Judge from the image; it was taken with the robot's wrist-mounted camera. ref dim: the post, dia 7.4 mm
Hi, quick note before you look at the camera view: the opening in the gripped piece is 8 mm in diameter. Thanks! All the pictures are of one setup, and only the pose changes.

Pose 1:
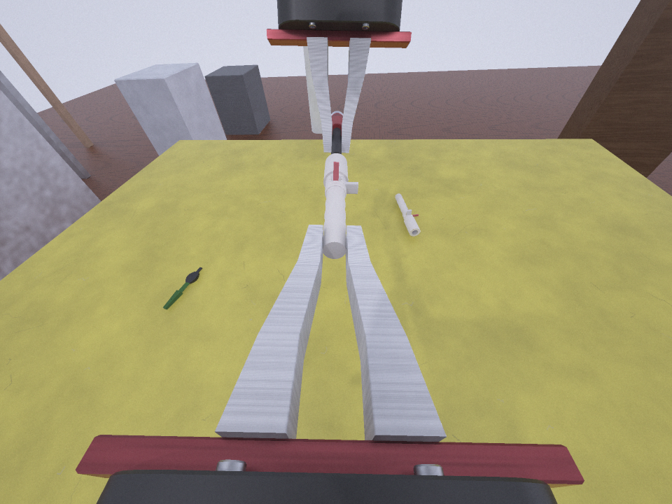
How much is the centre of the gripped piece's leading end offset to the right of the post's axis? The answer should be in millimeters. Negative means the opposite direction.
0.0
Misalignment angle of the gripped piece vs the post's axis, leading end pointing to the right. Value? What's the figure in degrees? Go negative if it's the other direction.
0
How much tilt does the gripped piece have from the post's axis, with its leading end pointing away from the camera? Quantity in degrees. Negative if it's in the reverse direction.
0
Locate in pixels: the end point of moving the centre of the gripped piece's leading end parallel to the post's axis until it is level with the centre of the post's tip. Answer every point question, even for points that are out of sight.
(336, 157)

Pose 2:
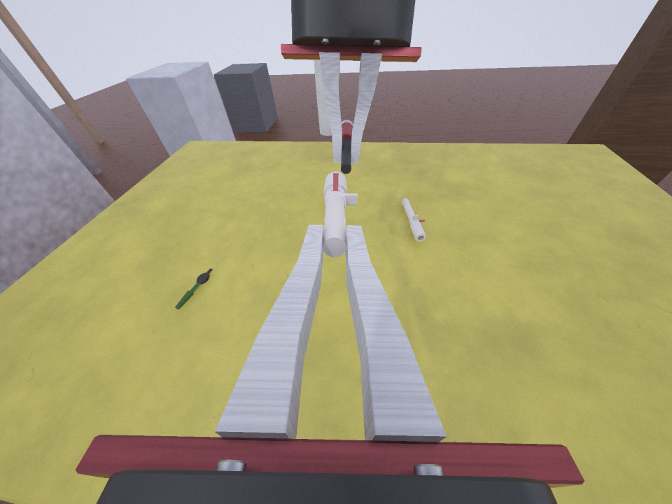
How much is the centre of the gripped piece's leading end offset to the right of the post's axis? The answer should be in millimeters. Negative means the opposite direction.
-6.7
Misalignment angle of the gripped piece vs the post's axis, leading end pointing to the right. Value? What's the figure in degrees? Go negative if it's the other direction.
-1
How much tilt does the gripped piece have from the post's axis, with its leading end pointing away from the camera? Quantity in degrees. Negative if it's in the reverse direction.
10
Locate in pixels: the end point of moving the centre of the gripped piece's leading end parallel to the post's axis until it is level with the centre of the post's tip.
(336, 174)

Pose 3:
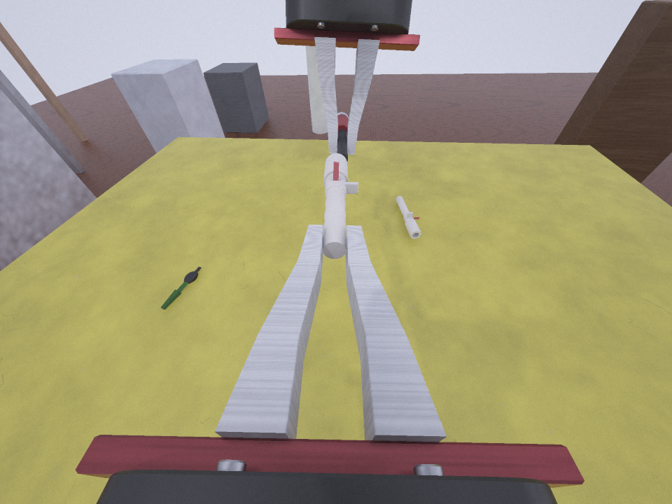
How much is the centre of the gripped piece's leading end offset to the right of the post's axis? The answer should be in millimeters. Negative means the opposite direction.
-4.2
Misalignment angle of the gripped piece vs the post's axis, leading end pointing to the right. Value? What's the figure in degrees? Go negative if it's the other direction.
0
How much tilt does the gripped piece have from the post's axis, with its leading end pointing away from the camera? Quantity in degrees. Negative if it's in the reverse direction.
0
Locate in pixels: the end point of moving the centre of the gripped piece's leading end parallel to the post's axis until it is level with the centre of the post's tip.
(336, 158)

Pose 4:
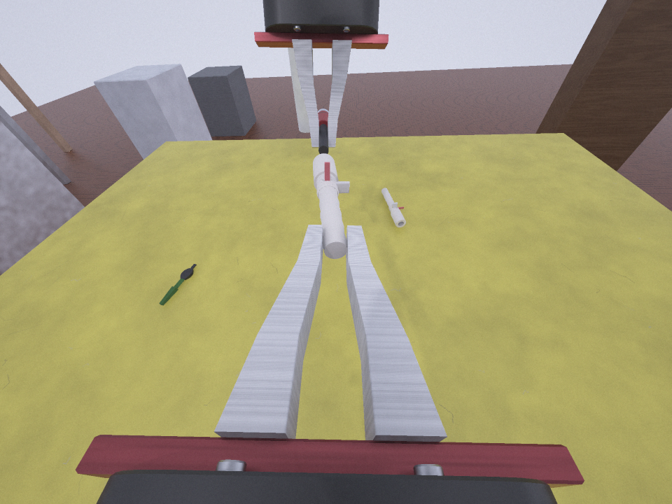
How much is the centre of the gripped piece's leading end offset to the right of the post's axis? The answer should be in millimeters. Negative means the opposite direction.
0.0
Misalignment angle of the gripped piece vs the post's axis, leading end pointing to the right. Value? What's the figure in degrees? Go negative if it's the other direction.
-3
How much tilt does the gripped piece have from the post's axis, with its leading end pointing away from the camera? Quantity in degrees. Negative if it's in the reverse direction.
0
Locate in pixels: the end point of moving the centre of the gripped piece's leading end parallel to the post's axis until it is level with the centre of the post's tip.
(323, 148)

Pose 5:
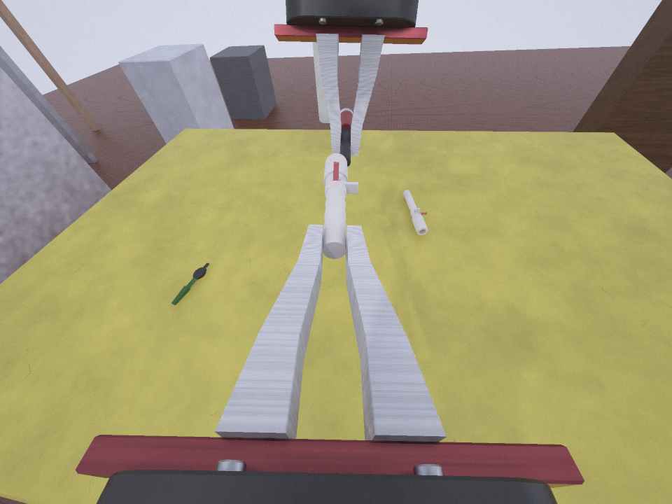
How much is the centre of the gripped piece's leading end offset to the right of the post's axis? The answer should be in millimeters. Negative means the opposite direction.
-5.7
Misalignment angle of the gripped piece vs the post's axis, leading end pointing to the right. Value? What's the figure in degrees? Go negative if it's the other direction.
-2
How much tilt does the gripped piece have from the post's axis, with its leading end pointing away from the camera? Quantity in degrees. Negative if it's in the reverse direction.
3
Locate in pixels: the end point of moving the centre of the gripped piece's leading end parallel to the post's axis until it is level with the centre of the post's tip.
(336, 161)

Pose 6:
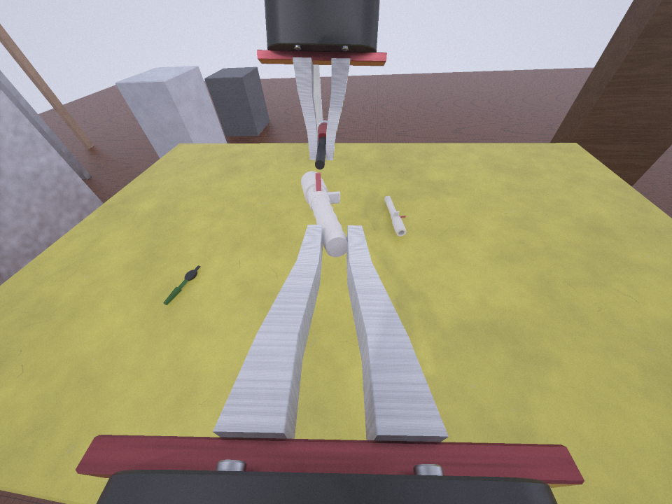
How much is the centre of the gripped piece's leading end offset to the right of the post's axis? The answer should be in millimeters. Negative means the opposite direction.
-3.8
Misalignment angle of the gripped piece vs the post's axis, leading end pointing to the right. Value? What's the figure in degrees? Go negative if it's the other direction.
-10
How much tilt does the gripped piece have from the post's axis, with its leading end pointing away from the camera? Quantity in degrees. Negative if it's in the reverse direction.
11
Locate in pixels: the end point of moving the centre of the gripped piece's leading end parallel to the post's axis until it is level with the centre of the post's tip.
(314, 164)

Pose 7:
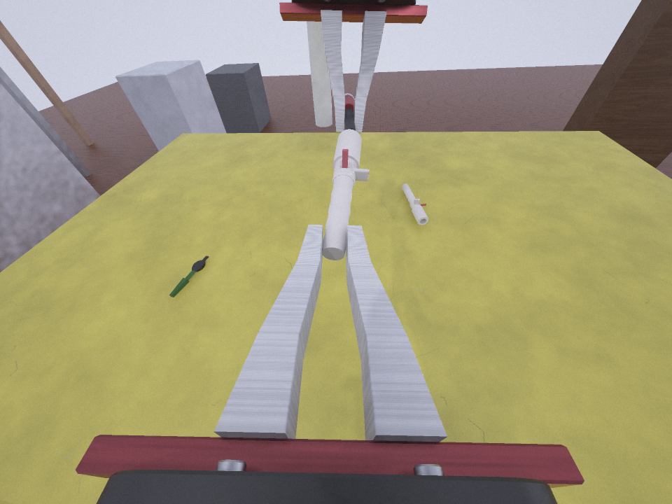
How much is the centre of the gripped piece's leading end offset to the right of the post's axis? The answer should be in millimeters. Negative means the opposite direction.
-1.0
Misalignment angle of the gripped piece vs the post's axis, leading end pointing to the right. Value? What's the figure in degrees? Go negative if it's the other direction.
8
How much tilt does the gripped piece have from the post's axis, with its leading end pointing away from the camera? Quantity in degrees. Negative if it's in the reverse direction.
-11
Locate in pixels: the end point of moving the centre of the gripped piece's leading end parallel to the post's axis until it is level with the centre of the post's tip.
(348, 129)

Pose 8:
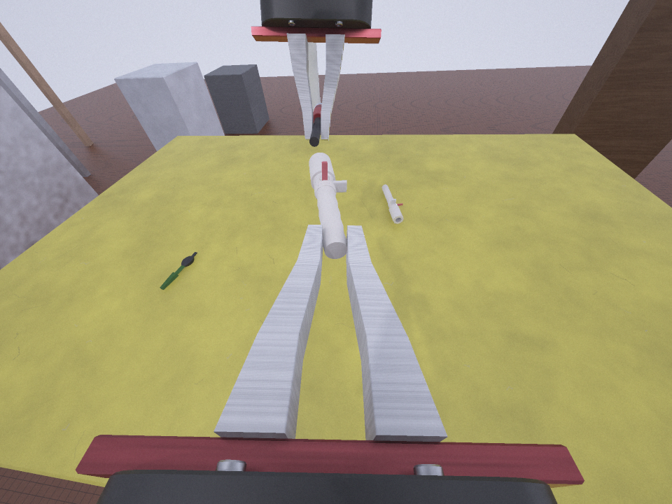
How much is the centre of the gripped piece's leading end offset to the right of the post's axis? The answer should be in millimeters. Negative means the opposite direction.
6.4
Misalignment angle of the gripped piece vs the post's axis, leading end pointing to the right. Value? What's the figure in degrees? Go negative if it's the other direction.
-8
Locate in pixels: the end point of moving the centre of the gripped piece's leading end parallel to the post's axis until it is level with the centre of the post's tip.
(322, 142)
